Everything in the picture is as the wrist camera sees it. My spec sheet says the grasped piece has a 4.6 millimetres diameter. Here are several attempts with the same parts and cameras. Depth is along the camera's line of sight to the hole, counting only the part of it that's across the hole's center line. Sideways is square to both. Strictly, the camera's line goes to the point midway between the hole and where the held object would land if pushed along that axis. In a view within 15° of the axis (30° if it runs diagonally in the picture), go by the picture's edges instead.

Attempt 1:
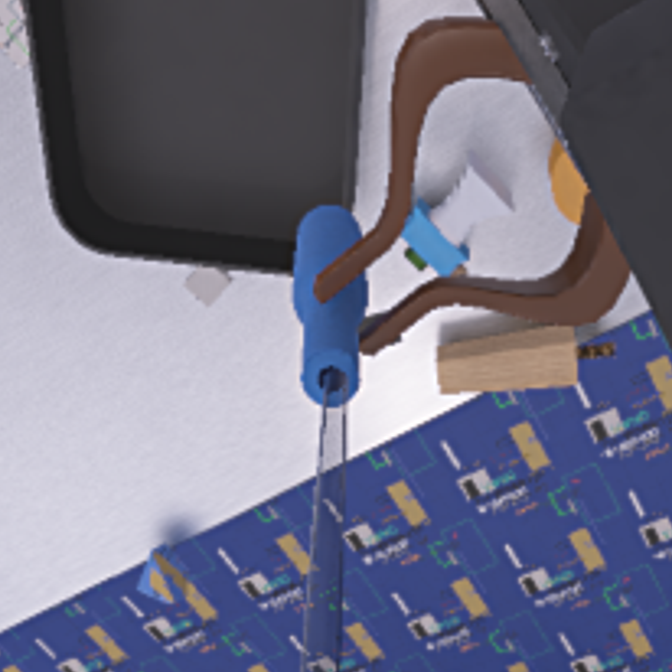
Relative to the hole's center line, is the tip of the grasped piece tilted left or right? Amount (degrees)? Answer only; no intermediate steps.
1° right
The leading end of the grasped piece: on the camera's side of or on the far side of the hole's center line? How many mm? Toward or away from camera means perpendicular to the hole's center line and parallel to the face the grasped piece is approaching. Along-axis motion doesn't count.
1 mm to the camera's side
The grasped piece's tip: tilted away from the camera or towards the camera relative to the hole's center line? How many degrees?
0°

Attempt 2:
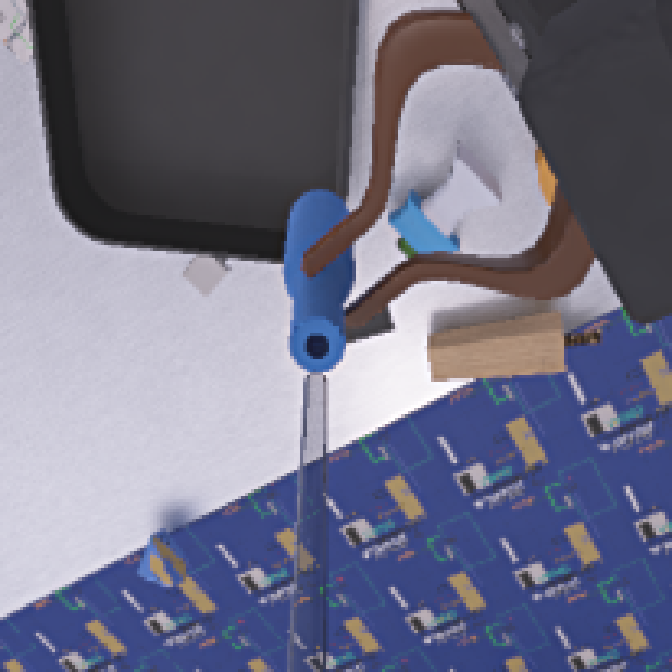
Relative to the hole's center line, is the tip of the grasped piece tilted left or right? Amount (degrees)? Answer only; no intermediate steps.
0°
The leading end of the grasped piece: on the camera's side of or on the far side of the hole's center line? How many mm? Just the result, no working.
0 mm
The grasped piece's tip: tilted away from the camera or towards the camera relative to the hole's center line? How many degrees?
0°

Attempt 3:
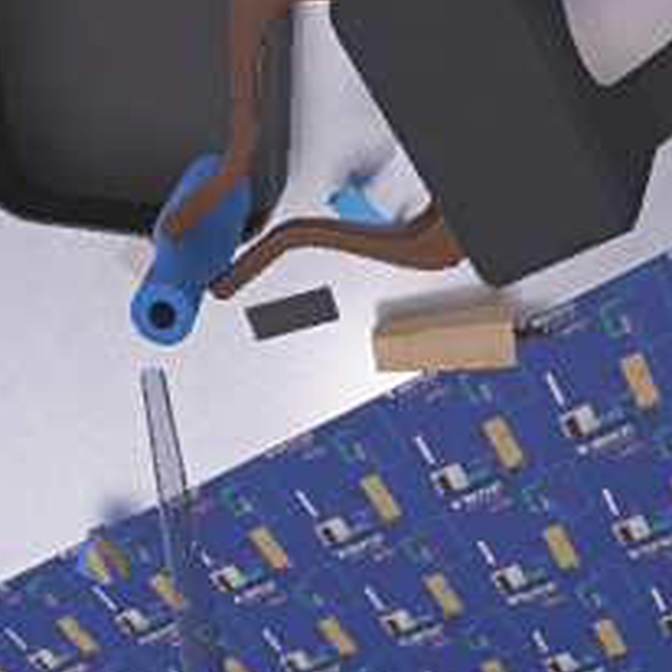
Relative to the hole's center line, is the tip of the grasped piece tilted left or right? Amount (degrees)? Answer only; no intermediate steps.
11° left
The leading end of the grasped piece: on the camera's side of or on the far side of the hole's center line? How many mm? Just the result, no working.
9 mm to the far side

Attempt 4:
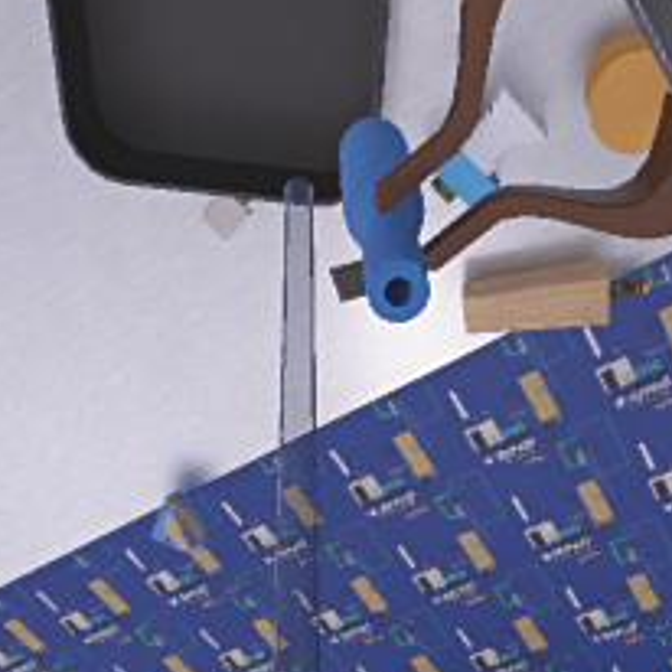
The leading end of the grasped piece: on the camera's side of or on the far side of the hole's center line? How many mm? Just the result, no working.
18 mm to the camera's side
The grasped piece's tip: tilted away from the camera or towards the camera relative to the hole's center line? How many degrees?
12° towards

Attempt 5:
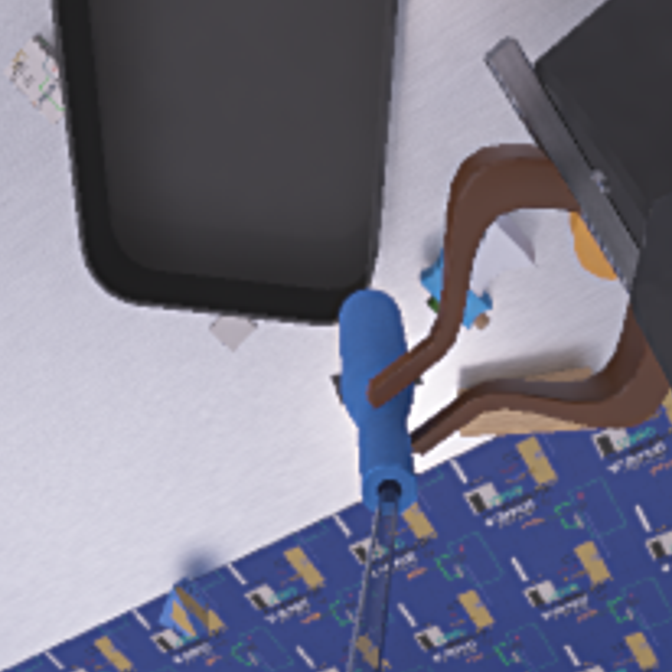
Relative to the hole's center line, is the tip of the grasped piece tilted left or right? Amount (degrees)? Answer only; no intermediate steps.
4° right
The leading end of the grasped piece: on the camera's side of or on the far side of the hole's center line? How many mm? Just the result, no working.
2 mm to the far side
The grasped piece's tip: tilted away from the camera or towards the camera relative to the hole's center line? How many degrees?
10° away

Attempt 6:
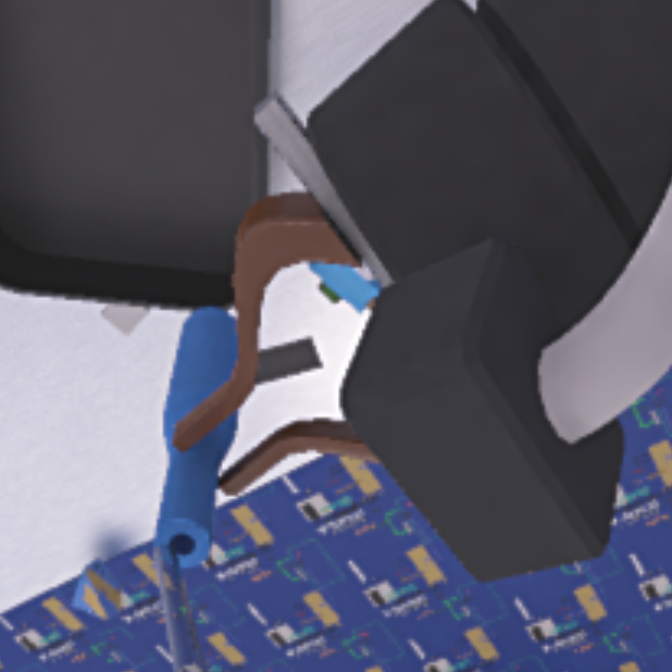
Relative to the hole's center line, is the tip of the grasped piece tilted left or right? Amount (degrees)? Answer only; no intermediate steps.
6° left
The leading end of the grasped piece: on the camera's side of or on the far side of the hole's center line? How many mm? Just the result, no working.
1 mm to the far side
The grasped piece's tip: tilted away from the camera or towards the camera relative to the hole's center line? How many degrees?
19° away

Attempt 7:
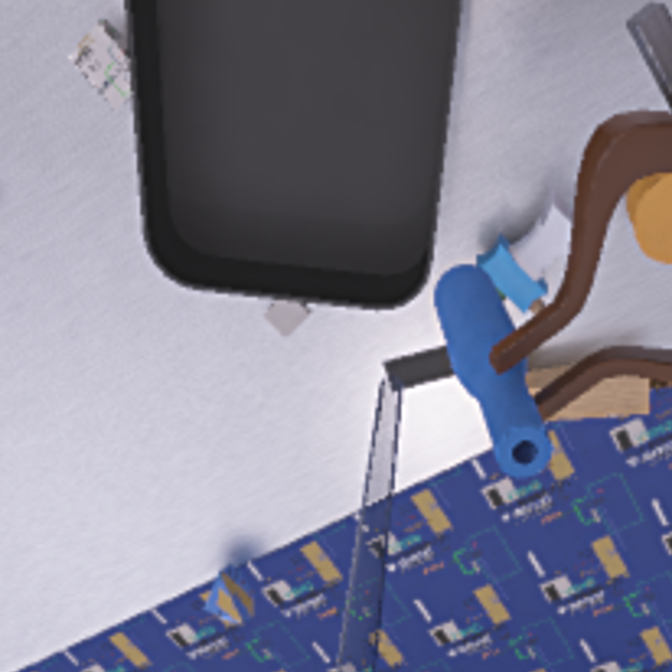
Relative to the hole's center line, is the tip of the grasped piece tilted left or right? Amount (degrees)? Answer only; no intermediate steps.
5° right
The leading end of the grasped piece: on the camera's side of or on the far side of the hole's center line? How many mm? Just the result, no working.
23 mm to the camera's side
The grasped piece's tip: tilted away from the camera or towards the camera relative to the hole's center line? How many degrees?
2° away

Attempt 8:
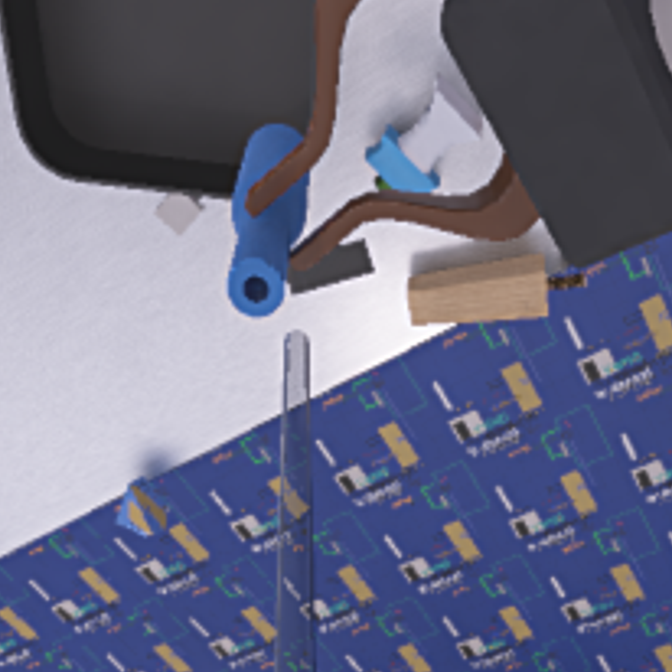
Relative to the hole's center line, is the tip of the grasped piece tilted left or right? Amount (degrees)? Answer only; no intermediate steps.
1° left
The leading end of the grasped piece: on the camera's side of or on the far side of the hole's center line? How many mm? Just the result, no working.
1 mm to the far side
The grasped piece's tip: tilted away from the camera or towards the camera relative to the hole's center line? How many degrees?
0°
